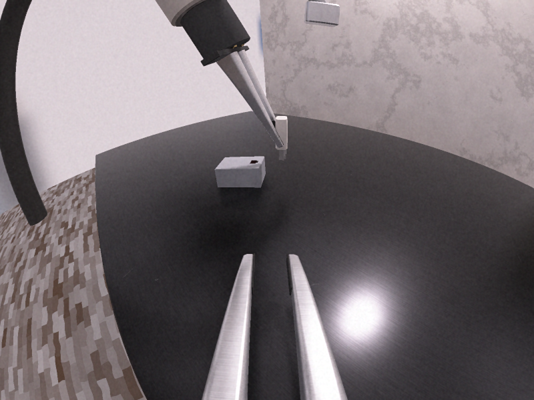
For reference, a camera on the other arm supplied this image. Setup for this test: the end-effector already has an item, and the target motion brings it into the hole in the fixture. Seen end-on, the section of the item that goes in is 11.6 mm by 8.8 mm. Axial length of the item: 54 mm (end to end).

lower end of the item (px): (281, 157)
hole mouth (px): (253, 161)
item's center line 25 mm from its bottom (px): (281, 140)
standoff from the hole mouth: 6 mm
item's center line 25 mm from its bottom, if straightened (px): (280, 139)
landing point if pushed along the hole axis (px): (281, 162)

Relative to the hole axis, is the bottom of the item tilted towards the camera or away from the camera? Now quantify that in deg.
9° away

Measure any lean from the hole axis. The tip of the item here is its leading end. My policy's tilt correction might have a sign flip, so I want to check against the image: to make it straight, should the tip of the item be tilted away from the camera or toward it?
The tip should be tilted toward the camera.

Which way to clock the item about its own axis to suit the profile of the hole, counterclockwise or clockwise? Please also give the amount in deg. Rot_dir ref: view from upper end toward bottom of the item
Hard to tell from this view: somewhere between 33° clockwise and 19° counterclockwise. I'd look again from closer, or from another side.

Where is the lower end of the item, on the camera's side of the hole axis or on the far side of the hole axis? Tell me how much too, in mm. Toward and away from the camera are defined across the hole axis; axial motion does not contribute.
Unclear from this view: probably between 21 mm to the camera's side and 5 mm to the camera's side. A closer look or another angle would help.

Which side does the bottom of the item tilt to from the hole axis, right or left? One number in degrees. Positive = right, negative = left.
-1
